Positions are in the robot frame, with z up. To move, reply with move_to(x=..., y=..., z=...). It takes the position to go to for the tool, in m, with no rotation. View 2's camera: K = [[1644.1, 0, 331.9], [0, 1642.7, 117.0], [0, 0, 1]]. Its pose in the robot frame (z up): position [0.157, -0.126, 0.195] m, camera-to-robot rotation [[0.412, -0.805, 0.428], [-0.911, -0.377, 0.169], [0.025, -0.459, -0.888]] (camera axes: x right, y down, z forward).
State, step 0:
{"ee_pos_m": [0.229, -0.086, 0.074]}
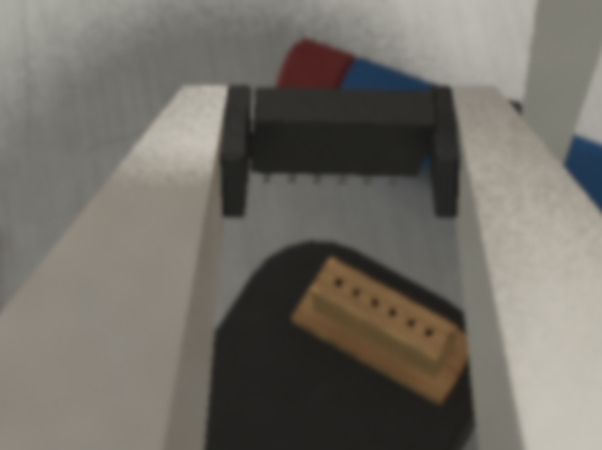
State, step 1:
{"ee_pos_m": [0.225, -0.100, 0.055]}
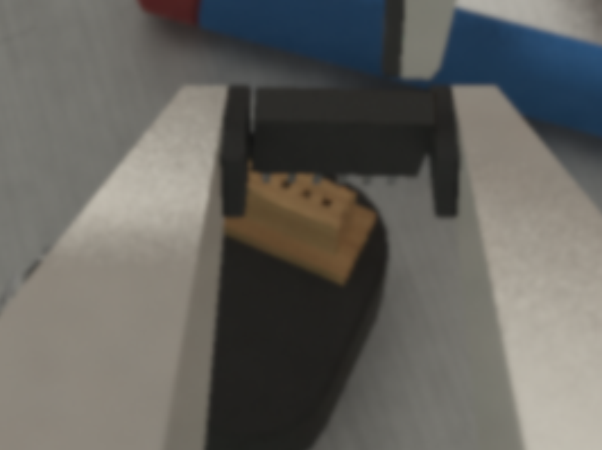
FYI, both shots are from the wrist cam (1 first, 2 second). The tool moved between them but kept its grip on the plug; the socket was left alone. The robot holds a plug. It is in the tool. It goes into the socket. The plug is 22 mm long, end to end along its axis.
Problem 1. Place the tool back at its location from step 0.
move_to(x=0.229, y=-0.086, z=0.074)
